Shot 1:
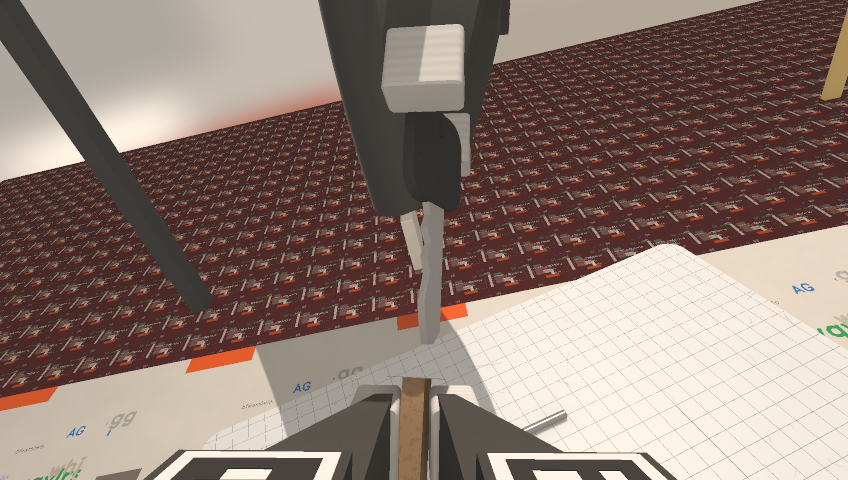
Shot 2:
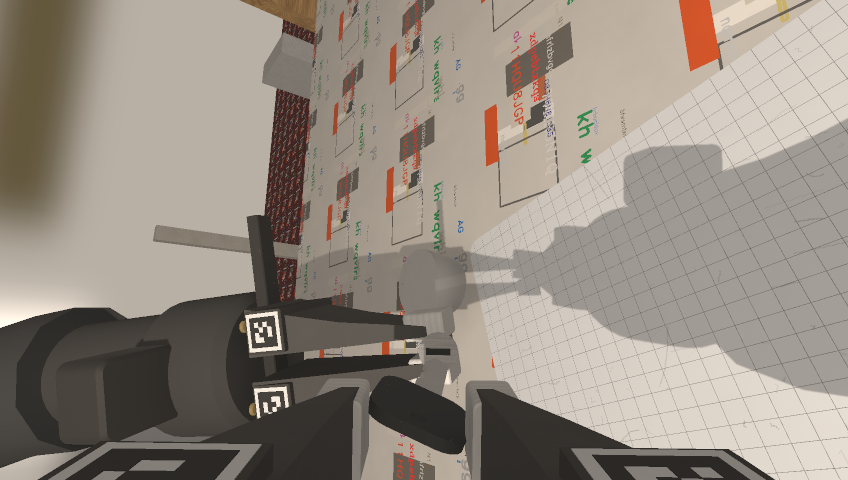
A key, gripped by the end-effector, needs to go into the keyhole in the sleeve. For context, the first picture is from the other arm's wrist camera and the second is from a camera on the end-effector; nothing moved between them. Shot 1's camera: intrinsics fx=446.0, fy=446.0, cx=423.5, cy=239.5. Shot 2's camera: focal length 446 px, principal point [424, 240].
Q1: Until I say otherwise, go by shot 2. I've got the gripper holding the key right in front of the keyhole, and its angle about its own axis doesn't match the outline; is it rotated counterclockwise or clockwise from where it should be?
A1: It's rotated 21.6° clockwise from where it should be.

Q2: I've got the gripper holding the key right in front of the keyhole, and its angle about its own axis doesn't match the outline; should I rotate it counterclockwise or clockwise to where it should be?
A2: Rotate it 21.6° counterclockwise.

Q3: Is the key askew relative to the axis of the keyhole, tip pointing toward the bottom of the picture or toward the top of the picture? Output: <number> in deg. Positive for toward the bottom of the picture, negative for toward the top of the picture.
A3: -0.2

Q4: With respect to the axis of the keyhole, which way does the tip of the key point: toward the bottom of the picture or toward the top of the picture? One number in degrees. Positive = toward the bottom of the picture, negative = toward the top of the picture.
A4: -0.2

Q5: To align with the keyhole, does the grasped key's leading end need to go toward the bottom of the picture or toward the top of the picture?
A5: Up

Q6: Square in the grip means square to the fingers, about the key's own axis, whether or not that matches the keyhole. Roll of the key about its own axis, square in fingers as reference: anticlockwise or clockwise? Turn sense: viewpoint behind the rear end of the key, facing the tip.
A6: Clockwise
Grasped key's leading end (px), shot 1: [427, 344]
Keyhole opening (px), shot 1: [417, 377]
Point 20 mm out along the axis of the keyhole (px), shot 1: [422, 292]
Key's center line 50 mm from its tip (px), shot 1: [435, 144]
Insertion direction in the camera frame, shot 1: [-0.05, 0.96, -0.29]
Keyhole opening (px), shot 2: [438, 351]
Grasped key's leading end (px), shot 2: [436, 362]
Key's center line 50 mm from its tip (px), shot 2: [417, 417]
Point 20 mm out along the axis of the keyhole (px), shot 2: [438, 366]
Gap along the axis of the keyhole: 7.6 mm
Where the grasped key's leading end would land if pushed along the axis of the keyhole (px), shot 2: [436, 356]
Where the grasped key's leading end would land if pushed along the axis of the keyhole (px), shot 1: [425, 378]
